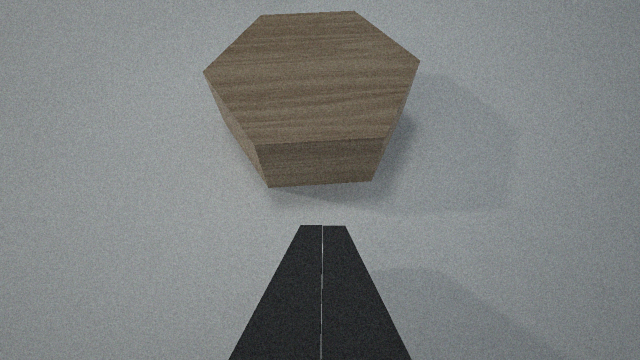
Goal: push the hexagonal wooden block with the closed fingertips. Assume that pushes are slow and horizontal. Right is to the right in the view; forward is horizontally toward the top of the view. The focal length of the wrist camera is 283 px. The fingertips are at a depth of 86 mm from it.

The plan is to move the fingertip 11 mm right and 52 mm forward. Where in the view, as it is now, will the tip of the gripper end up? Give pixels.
(348, 110)

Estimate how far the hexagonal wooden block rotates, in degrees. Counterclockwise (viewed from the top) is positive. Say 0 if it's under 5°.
14

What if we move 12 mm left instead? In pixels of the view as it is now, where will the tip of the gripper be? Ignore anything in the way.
(282, 238)

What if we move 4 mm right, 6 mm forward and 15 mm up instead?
(339, 197)

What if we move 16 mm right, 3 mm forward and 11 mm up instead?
(380, 214)
